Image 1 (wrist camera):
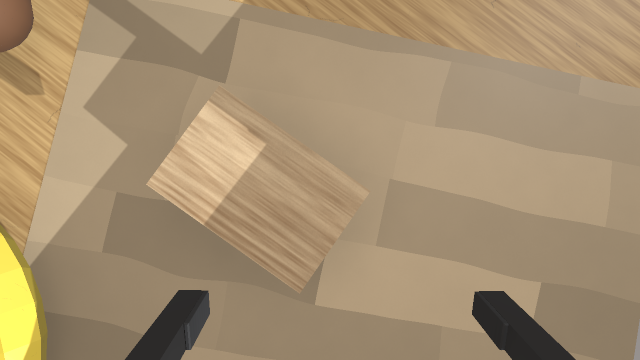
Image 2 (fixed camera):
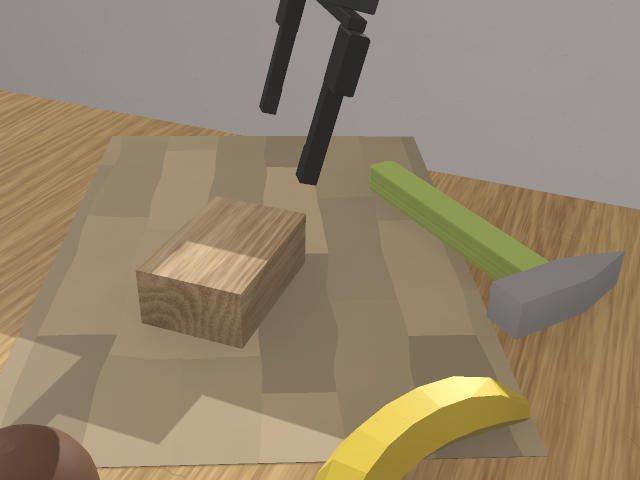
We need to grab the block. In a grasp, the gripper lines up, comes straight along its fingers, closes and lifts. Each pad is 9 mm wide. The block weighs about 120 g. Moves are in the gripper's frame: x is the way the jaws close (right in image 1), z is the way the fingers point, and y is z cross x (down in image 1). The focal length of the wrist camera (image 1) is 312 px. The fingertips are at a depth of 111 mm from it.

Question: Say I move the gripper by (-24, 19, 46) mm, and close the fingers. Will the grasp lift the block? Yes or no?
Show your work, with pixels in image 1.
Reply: Open fingertips: (194, 281) and (378, 281)
Their height above the table: 25 mm
Way in: clear.
The fingers overlap it by 10 mm from their tips.
They meet a corner or a slope.
That's too steep for friction to hold.
Answer: No
